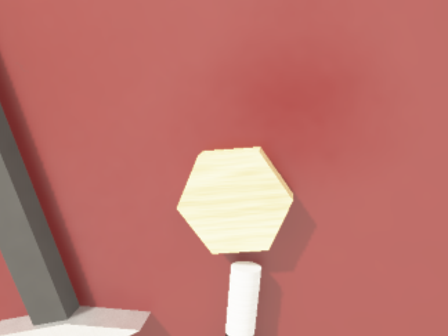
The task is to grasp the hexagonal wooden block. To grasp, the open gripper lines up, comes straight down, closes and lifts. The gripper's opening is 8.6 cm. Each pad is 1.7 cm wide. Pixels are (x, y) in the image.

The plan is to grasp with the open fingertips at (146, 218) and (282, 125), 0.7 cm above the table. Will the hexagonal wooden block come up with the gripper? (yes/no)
yes
